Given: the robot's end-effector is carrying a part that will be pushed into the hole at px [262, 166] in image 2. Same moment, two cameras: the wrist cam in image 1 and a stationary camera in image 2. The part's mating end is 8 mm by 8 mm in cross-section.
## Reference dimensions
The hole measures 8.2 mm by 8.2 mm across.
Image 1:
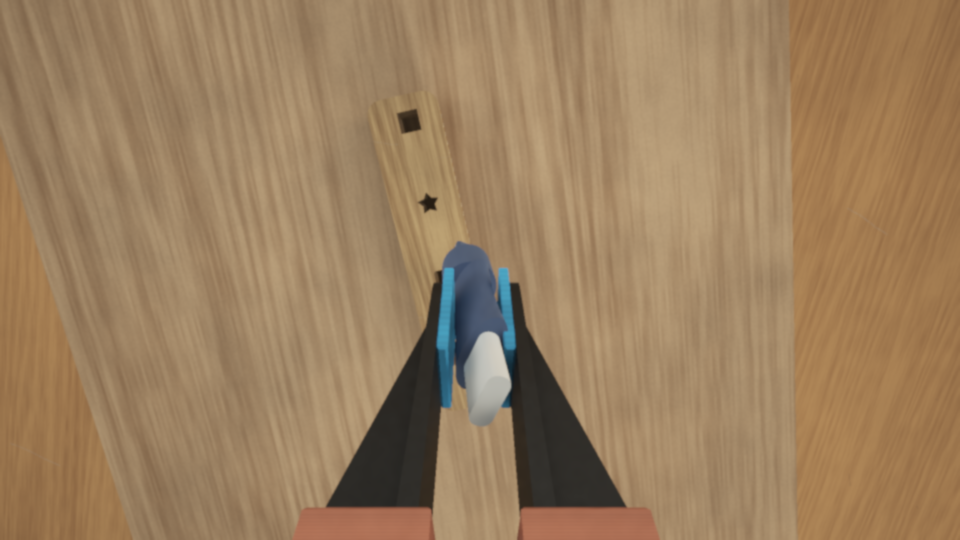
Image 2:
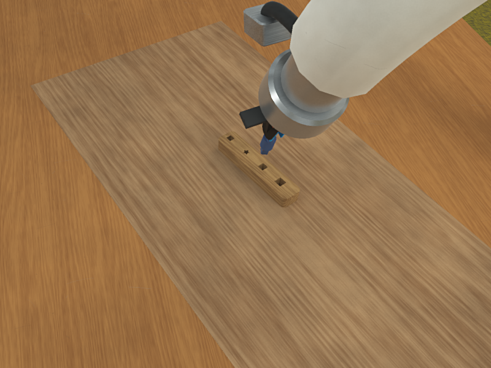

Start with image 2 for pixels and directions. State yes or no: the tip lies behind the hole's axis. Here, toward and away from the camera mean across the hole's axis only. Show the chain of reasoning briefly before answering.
Tip at (263, 151), hole at (262, 166)
Gap along the axis ≈ 11.0 mm
Pushed straight in, it lands at (262, 158)
Its miss has a component of 8.1 px away from the viewer
Scale that way ≈ 0.63 px/mm
Offset = 8.1 / 0.63 = 12.9 mm
=> yes
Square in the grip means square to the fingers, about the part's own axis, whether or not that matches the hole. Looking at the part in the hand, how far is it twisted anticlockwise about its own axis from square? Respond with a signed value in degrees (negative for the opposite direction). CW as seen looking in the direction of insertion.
-24
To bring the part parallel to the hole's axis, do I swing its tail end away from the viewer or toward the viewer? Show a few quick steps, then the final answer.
If it were straight, the part would be seen about 45° from end-on
It's seen about 38° from end-on
Its tail end leans 45 - 38 = 7° toward the viewer, so its tip points away from the viewer
=> away
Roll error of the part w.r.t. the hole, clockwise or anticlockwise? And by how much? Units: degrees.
clockwise, 36°
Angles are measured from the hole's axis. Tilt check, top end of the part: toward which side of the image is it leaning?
Right
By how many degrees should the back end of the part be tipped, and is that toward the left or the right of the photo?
10°, toward the left.
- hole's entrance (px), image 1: (446, 280)
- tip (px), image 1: (463, 254)
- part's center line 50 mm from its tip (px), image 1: (477, 329)
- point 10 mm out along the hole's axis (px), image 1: (445, 285)
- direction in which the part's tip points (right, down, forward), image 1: [-0.09, -0.36, 0.93]
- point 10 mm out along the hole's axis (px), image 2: (263, 160)
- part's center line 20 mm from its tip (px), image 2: (268, 141)
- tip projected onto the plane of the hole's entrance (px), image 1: (463, 250)
